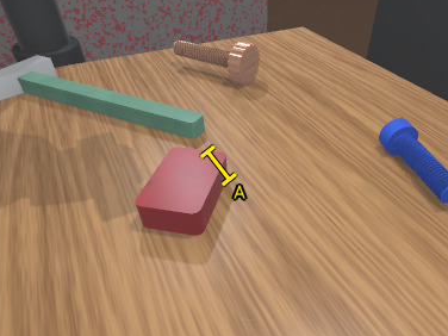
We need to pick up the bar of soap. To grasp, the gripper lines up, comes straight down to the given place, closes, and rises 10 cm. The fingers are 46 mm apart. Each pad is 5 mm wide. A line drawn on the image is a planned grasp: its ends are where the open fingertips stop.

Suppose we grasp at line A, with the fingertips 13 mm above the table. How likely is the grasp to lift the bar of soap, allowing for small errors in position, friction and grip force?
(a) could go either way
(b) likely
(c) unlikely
c
